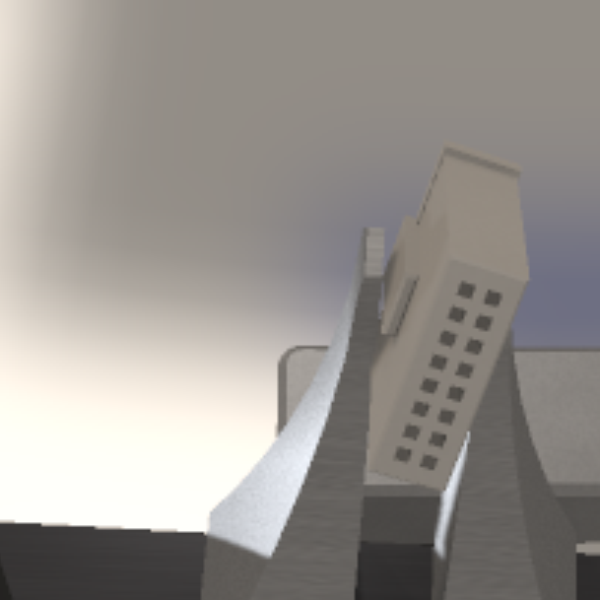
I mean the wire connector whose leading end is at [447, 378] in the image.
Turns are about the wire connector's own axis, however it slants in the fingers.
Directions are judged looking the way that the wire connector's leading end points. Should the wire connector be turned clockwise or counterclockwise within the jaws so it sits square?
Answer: Clockwise
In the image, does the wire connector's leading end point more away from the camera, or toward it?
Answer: Toward
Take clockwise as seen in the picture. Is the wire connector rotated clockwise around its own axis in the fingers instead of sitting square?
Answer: Yes
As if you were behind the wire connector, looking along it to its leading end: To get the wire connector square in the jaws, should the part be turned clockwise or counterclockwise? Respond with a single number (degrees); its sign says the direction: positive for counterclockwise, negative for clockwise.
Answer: -14
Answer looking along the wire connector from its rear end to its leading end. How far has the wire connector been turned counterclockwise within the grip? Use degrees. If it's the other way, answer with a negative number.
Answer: +14
